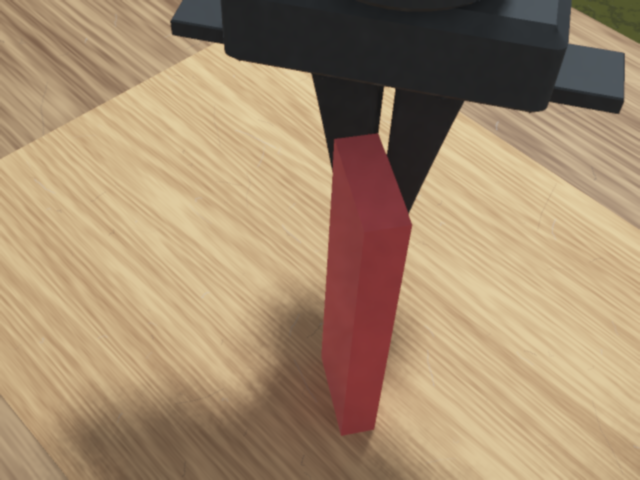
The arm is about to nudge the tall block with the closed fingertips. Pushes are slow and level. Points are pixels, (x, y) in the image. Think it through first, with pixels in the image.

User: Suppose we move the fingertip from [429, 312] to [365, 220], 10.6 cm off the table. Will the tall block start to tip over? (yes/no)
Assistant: Center of mass: [357, 304]
The push is 10.6 cm up, and the edge of the base is 1.8 cm past the center of mass.
Tipping takes table friction over about 0.2, and most tables have more.
Answer: yes
